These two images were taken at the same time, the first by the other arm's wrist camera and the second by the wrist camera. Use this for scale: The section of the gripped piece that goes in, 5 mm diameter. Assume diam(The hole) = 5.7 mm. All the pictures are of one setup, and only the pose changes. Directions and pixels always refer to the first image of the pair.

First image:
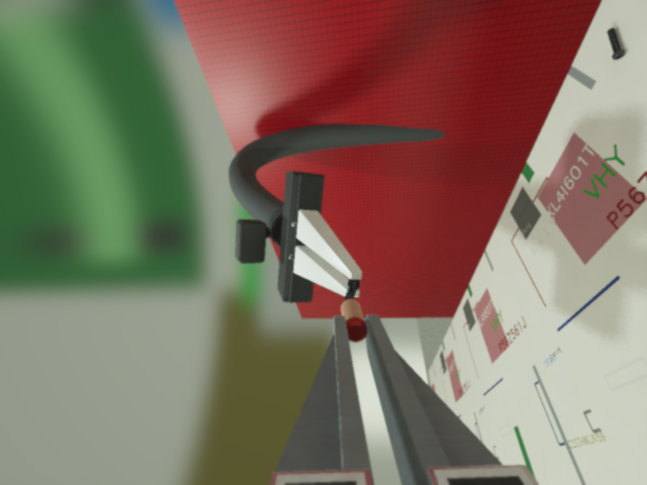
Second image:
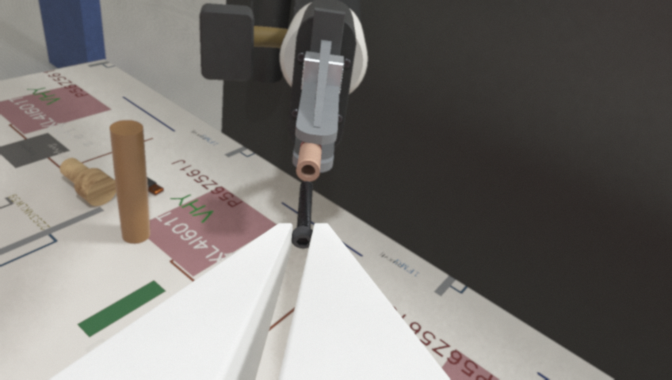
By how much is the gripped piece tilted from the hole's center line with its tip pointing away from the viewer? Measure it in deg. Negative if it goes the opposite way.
-4
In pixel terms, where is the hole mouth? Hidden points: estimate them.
(350, 308)

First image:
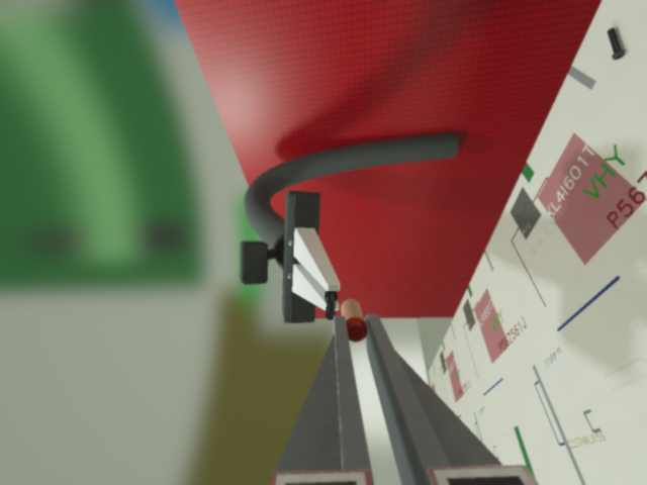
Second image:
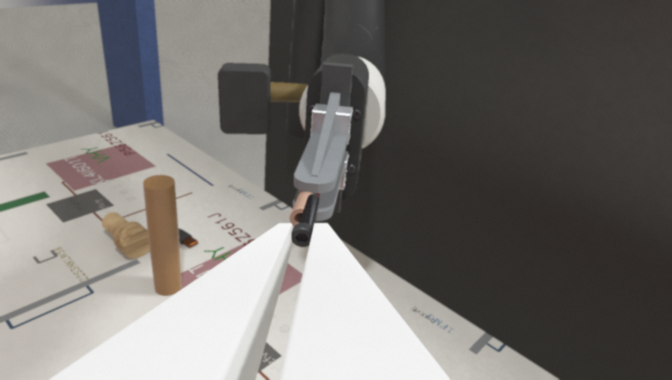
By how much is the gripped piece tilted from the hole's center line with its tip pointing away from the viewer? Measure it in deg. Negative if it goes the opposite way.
-1
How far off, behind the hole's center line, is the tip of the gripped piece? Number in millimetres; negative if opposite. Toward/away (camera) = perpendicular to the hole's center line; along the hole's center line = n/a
3.5
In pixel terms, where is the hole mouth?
(350, 308)

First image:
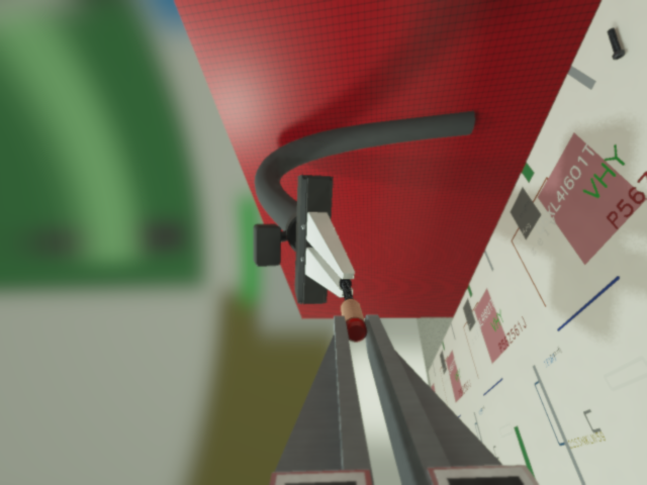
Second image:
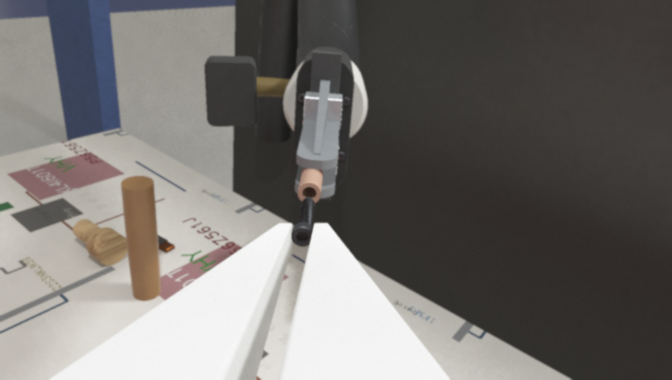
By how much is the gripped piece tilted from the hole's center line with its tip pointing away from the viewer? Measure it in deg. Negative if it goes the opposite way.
0
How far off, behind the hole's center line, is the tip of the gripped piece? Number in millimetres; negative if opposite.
0.2
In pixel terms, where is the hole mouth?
(350, 308)

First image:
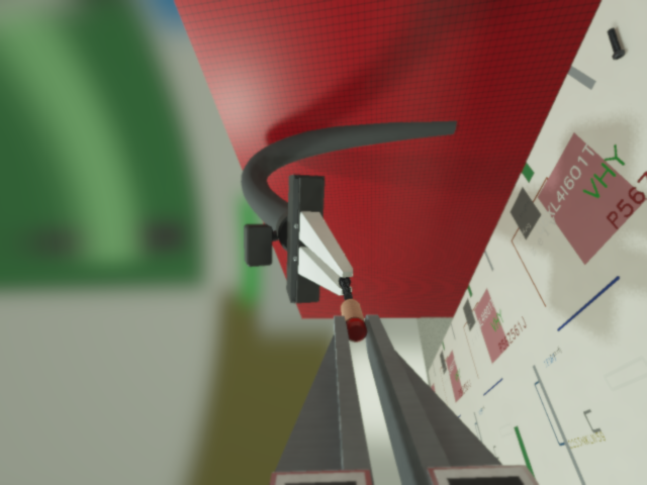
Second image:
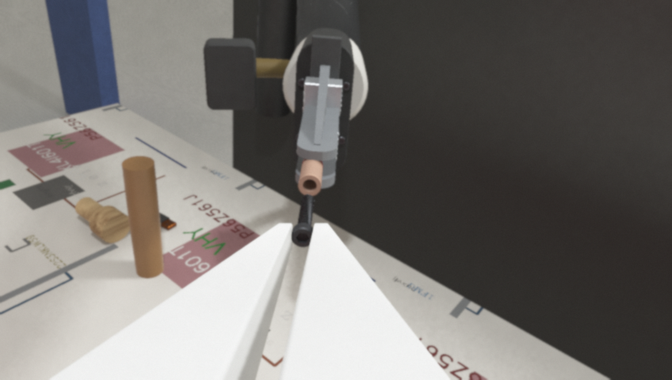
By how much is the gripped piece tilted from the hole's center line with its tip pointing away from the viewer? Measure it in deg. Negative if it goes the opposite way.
0
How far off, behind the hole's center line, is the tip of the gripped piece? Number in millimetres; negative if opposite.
0.0
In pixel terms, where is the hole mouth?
(350, 308)

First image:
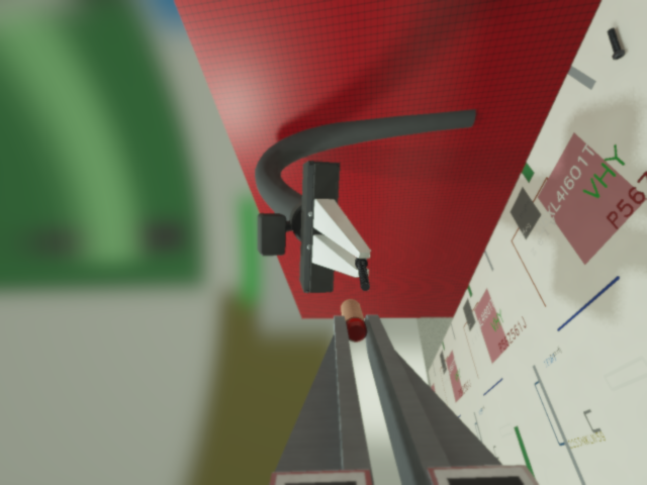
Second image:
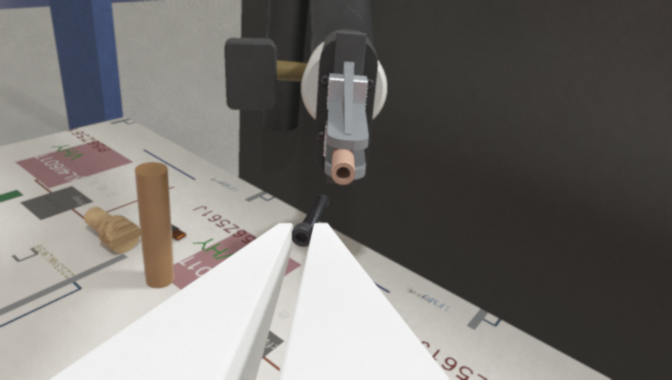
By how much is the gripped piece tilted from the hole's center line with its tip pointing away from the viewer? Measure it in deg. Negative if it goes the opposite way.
11
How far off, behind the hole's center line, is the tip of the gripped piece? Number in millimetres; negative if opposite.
-4.6
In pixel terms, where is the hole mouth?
(350, 308)

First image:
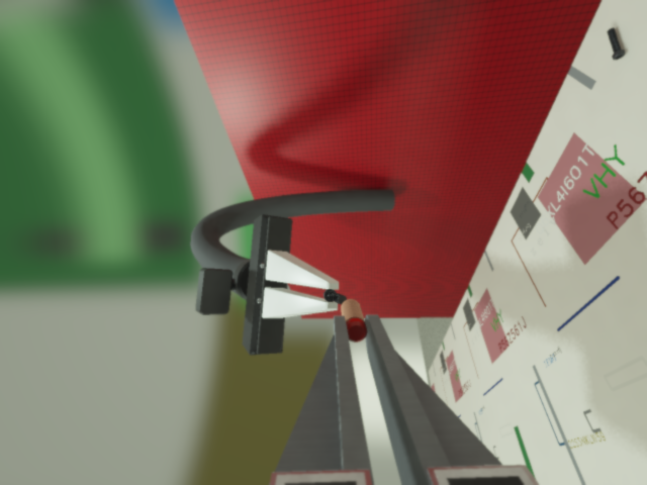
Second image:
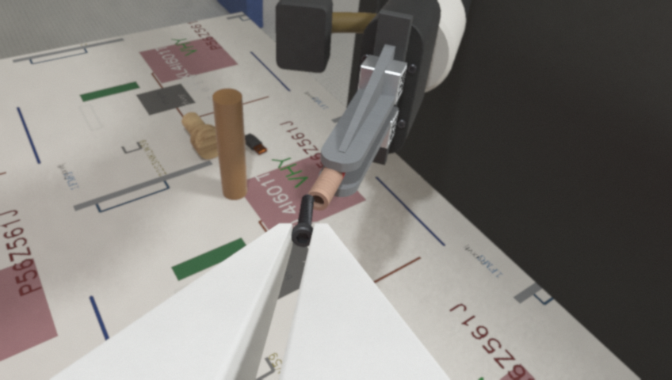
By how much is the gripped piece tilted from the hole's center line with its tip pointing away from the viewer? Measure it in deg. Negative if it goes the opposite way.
-14
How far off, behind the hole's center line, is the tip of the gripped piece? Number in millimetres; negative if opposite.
-2.9
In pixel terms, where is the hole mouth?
(350, 308)
